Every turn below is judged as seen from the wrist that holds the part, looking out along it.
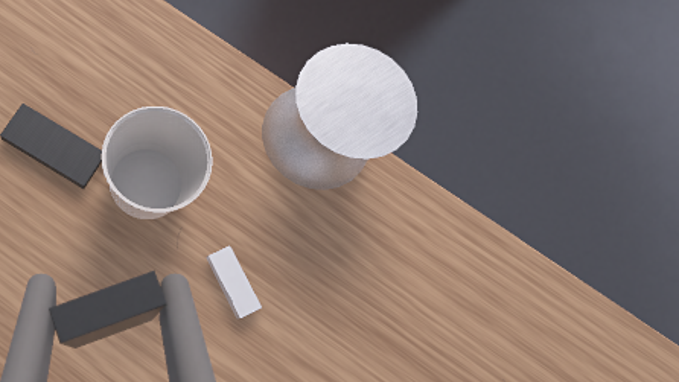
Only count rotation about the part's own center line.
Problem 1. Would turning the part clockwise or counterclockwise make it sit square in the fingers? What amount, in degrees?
20° clockwise
